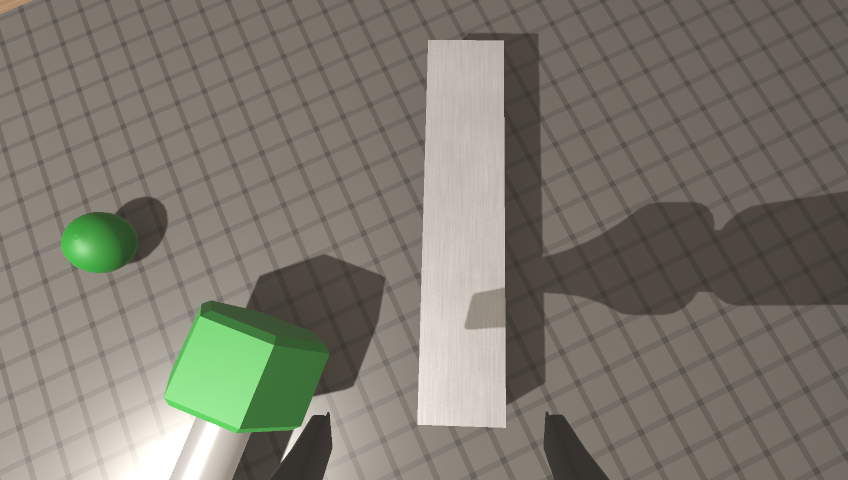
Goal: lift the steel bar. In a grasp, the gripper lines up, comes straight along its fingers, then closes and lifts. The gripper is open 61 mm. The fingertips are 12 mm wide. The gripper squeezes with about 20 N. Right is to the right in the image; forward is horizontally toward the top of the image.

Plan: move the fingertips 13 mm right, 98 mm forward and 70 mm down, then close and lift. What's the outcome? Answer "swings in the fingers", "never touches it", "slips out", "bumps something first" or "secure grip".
swings in the fingers

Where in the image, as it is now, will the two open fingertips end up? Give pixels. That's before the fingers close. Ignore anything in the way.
[399, 179] and [524, 178]

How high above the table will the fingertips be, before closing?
23 mm

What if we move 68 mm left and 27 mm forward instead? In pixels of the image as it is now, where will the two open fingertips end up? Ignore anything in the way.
[112, 333] and [312, 332]

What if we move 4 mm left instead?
[318, 429] and [530, 429]

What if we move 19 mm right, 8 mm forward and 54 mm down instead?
[408, 375] and [556, 374]
